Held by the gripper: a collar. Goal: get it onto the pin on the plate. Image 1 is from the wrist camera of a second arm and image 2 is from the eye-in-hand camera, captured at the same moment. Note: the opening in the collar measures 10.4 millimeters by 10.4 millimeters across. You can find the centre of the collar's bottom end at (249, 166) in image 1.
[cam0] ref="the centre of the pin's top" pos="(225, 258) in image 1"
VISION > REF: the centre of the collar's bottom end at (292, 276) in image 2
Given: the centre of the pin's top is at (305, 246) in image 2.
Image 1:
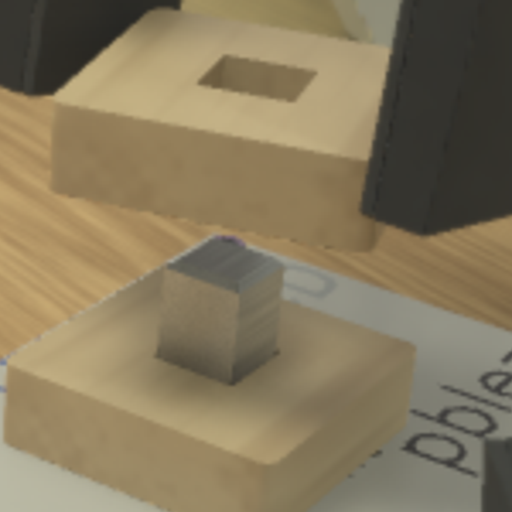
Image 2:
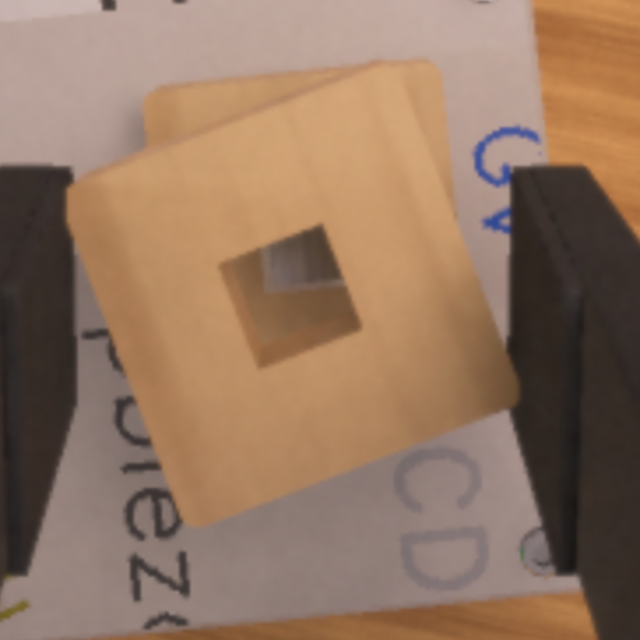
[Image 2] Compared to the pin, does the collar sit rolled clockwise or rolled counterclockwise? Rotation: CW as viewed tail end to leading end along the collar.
counterclockwise
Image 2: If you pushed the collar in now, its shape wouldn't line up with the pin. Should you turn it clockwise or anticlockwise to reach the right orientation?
Turn it clockwise.
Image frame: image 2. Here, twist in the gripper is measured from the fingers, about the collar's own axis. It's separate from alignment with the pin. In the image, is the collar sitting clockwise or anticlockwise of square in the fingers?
anticlockwise
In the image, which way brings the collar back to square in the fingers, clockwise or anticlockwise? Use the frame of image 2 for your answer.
clockwise
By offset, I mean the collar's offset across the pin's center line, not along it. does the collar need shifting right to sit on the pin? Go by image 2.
yes
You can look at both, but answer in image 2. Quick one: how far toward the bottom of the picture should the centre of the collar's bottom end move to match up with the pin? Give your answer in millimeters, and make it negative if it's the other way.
-1
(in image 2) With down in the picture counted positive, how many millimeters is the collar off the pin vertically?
1 mm
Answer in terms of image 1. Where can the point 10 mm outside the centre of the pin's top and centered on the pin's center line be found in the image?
(234, 172)
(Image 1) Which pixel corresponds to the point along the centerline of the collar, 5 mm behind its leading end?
(253, 121)
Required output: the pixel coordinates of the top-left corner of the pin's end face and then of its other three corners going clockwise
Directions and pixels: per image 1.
(177, 259), (214, 237), (274, 257), (237, 280)
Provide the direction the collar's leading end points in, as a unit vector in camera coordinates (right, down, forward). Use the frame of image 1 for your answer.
[-0.09, 0.92, 0.38]
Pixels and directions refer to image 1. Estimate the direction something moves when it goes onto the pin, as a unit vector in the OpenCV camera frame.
[-0.09, 0.92, 0.38]
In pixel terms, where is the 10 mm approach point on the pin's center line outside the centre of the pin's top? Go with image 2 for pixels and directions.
(304, 263)
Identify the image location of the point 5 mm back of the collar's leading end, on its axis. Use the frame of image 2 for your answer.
(291, 286)
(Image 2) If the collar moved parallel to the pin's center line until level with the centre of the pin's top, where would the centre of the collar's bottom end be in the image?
(294, 256)
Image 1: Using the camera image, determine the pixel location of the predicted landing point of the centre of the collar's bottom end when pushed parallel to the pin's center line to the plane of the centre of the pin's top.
(240, 259)
